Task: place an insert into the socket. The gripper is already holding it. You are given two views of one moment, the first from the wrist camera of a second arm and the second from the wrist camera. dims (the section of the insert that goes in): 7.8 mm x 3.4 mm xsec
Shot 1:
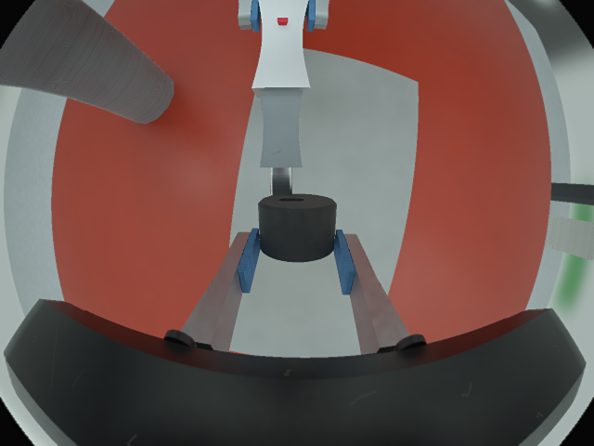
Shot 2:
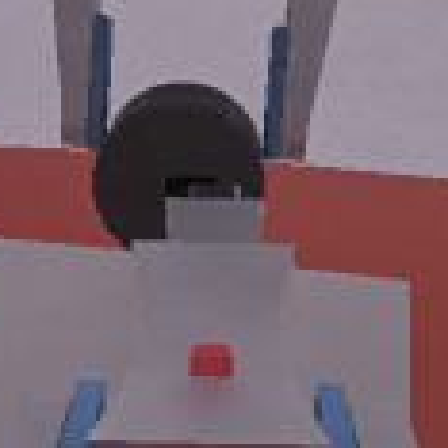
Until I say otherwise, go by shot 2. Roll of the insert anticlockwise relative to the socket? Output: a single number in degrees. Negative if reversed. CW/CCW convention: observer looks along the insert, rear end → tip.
1
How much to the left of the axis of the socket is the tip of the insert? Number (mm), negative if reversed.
-3.6
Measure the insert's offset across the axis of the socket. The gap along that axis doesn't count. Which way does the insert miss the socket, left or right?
right
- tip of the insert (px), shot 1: (281, 194)
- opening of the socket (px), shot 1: (291, 199)
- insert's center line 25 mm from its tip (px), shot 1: (281, 123)
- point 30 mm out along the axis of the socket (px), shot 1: (292, 114)
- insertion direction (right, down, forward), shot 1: [-0.01, 0.95, 0.30]
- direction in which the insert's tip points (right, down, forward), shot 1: [-0.01, 0.95, 0.30]
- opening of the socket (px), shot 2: (191, 189)
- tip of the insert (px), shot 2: (214, 193)
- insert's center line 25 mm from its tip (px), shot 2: (213, 254)
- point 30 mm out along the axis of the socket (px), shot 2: (183, 263)
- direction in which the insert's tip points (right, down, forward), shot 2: [0.03, -0.46, 0.89]
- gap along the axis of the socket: 1.8 mm
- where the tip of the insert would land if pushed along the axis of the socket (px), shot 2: (214, 190)
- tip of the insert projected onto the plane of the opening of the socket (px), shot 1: (281, 199)
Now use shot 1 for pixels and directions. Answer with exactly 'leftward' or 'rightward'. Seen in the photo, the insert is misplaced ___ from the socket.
leftward
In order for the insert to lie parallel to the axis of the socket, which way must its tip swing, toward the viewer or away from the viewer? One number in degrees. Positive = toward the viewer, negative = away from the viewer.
0
